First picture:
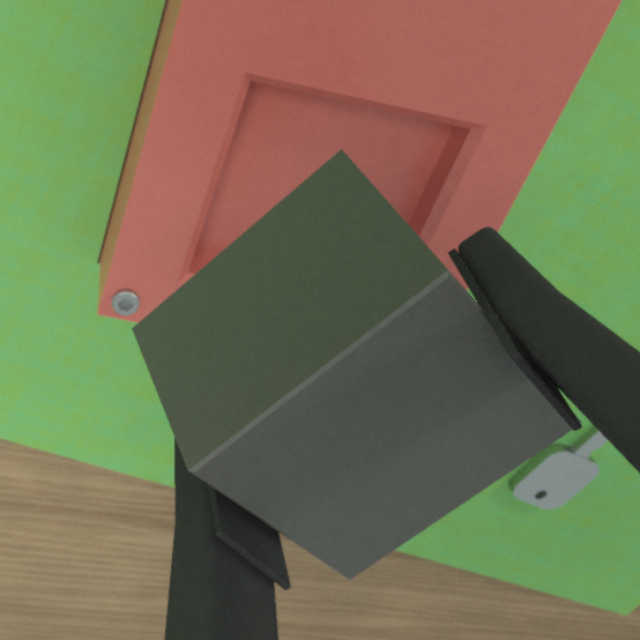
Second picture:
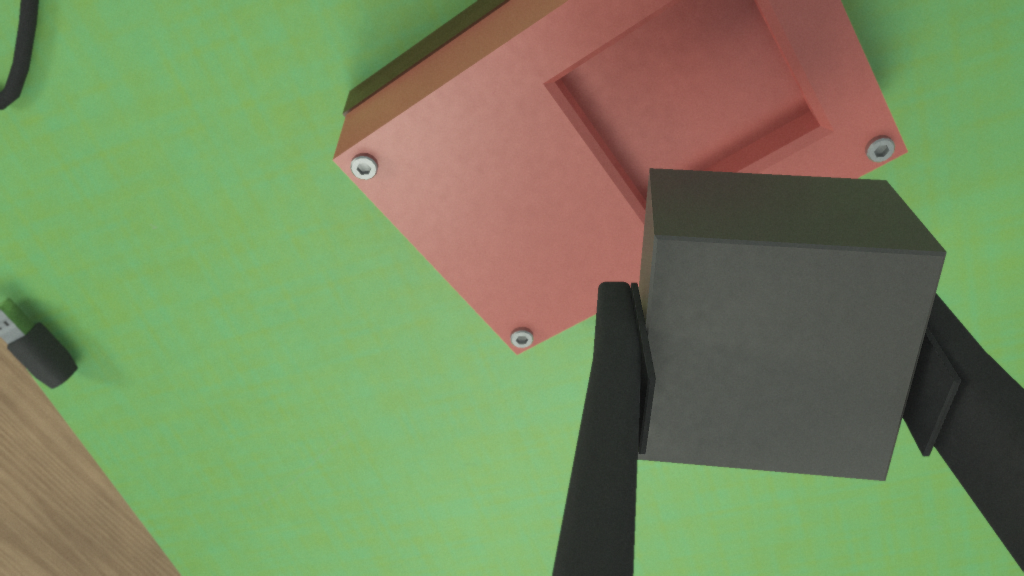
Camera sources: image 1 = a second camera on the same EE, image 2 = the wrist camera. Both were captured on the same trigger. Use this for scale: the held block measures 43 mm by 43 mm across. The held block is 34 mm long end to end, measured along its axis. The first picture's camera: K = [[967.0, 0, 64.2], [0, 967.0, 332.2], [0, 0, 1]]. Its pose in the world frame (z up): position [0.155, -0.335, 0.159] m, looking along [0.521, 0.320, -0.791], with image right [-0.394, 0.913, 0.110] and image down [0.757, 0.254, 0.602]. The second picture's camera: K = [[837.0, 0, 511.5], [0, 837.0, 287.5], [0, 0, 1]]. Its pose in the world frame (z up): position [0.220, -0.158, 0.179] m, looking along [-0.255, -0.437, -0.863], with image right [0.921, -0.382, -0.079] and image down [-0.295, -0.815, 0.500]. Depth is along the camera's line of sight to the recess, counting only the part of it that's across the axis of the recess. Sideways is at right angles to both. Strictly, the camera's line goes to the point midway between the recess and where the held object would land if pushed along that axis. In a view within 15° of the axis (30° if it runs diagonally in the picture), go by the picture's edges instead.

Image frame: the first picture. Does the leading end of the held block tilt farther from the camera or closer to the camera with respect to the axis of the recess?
Closer
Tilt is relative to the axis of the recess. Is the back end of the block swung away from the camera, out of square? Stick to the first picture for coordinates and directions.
Yes
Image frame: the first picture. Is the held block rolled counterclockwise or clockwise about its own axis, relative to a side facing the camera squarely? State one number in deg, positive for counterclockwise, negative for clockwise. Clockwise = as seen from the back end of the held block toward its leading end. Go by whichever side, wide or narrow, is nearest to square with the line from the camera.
10.4
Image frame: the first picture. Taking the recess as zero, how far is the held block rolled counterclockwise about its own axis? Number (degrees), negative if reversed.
-34.7
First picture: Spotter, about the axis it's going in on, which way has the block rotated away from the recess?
Clockwise
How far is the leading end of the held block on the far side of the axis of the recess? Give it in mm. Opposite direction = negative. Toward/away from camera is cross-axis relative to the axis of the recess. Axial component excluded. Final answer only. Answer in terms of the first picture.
-10.2
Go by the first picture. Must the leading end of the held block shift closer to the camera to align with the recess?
No
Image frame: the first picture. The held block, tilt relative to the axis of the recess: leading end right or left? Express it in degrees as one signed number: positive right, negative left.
-11.9
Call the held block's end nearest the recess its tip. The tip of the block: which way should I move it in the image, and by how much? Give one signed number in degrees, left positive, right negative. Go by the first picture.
-11.9°
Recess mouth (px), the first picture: [322, 209]
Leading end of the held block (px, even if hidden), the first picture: [304, 309]
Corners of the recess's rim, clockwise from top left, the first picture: [251, 84], [473, 133], [384, 317], [188, 277]
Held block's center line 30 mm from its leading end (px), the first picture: [382, 430]
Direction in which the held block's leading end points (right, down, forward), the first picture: [-0.18, -0.61, 0.77]
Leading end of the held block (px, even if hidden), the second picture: [749, 276]
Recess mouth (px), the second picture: [691, 108]
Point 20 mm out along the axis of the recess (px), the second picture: [709, 150]
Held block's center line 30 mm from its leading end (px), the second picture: [773, 354]
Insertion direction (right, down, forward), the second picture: [-0.02, -0.62, 0.79]
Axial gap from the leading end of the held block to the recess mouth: 48.5 mm
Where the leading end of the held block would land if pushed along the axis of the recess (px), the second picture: [701, 155]
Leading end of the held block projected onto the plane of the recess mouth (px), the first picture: [271, 181]
